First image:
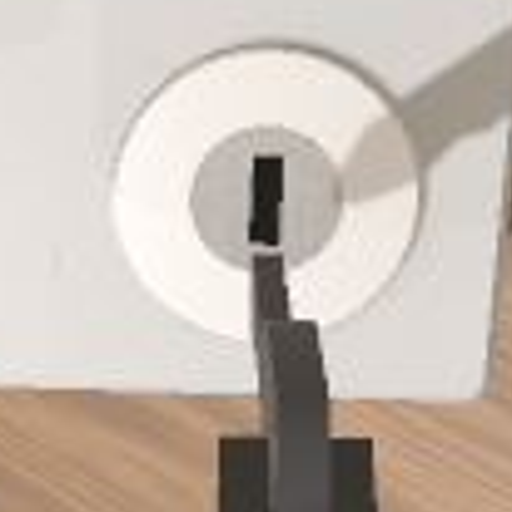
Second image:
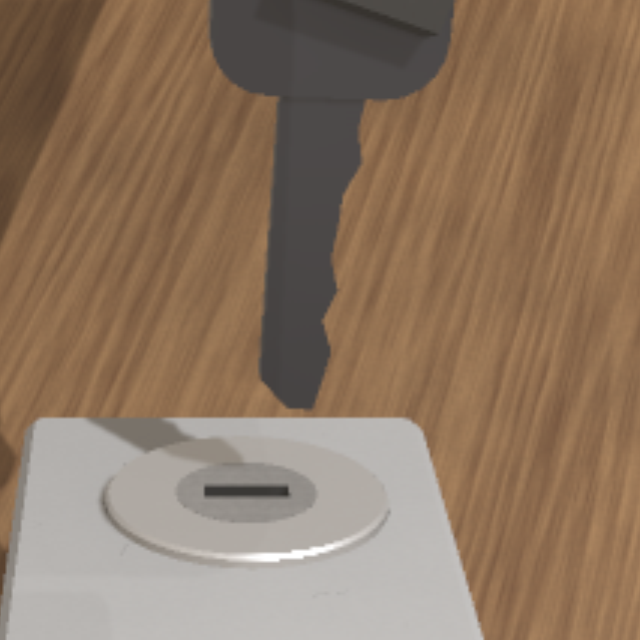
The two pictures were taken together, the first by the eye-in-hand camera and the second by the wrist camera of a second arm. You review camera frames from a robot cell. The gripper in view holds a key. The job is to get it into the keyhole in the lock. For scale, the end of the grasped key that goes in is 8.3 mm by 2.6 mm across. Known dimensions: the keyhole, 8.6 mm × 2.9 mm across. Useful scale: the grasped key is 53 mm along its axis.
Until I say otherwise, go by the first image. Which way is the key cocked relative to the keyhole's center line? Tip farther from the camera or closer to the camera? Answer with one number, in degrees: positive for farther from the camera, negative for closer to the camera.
-3
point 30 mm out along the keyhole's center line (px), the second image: (252,206)
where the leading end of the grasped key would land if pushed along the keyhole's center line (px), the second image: (295,493)
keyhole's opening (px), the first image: (266,200)
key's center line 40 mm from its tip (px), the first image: (290,479)
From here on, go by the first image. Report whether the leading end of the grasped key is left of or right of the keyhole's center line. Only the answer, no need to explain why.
left
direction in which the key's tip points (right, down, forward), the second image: [-0.04, 0.91, 0.40]
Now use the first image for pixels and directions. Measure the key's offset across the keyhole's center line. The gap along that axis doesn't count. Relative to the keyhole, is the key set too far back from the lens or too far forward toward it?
Too far back from the lens, 4.8 mm.
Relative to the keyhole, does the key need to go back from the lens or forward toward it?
Forward toward the lens, 4.8 mm.
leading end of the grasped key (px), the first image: (264,284)
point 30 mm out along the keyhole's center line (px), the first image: (281,305)
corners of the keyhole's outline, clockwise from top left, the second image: (203,485), (288,485), (289,498), (204,498)
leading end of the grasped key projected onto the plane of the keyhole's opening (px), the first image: (260,251)
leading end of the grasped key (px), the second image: (298,404)
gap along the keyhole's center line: 9.7 mm
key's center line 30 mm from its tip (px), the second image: (322,106)
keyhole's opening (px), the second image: (246,491)
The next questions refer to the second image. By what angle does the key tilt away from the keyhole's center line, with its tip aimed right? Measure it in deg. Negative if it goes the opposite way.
-2
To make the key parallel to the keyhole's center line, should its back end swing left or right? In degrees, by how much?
left, 2°
